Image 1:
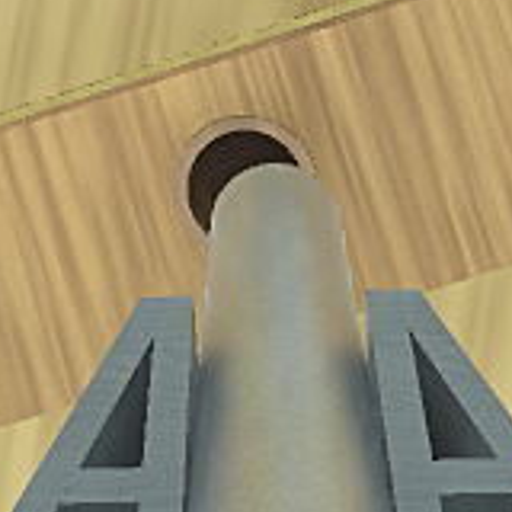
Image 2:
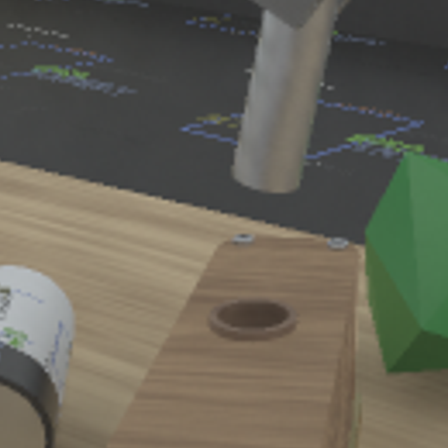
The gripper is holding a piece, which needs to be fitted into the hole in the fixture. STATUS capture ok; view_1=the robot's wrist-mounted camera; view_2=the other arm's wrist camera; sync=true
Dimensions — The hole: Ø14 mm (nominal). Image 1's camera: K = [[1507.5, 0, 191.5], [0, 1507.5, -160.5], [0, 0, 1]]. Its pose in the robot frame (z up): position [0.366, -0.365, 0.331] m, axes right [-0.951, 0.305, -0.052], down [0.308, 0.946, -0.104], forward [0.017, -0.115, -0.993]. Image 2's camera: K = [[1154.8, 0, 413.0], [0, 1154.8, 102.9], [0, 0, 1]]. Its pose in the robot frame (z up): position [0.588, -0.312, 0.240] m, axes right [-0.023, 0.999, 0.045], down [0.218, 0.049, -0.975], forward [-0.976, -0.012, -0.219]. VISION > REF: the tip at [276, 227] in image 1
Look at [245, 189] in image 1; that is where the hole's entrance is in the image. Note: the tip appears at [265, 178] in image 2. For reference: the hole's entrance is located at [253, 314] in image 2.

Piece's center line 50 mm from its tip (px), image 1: [287, 478]
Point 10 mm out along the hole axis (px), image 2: [254, 266]
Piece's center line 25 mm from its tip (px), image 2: [291, 57]
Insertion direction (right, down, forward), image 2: [-0.05, 0.97, 0.22]
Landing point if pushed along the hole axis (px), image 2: [263, 308]
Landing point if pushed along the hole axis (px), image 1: [275, 193]
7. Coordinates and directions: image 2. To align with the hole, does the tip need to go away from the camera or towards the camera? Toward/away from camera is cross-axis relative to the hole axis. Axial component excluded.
Towards
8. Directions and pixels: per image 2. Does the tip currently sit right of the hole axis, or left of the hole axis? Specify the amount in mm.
Right, 1.9 mm
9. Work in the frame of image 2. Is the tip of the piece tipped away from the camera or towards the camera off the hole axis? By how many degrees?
Away, 4.3°
